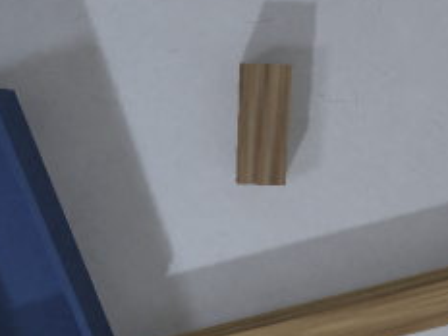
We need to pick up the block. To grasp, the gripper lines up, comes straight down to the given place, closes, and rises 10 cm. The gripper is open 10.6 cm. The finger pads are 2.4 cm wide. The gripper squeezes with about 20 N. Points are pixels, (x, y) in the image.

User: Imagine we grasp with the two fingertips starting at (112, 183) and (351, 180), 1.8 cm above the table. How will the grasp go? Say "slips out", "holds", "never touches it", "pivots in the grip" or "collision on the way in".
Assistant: never touches it
